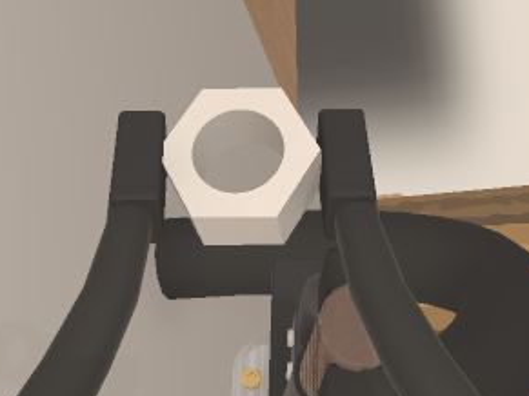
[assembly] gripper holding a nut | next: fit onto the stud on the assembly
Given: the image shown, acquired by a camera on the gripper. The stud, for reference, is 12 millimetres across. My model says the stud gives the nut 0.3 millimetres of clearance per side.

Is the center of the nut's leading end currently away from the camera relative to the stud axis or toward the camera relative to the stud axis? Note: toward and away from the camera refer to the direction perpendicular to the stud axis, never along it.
away
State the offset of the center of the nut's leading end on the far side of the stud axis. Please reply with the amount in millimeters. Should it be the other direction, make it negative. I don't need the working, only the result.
+15
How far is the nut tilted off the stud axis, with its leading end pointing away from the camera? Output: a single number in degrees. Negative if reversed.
-4
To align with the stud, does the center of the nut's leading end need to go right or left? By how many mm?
right, 20 mm
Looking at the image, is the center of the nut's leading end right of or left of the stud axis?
left
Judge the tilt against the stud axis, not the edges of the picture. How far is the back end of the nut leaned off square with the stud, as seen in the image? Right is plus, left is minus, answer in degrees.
-9°
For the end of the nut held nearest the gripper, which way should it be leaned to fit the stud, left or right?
right
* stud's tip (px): (362, 322)
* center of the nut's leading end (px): (247, 182)
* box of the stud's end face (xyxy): [320, 281, 403, 365]
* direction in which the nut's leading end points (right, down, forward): [0.09, 0.50, 0.86]
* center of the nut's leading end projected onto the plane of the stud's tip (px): (247, 186)
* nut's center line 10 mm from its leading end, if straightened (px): (248, 157)
